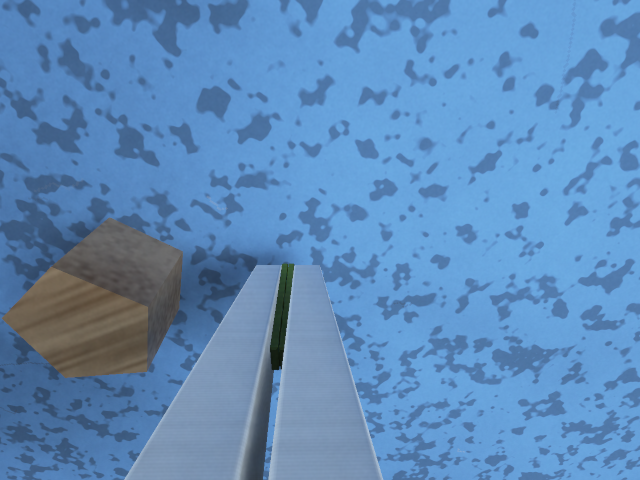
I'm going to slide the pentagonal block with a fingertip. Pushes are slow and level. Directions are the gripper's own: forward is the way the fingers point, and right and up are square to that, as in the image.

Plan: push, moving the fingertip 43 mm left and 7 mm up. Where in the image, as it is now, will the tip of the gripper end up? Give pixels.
(124, 252)

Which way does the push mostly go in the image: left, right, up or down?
left

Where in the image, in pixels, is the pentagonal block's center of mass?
(110, 298)

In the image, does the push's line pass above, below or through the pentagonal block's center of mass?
Above it

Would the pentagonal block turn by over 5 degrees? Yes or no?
Yes
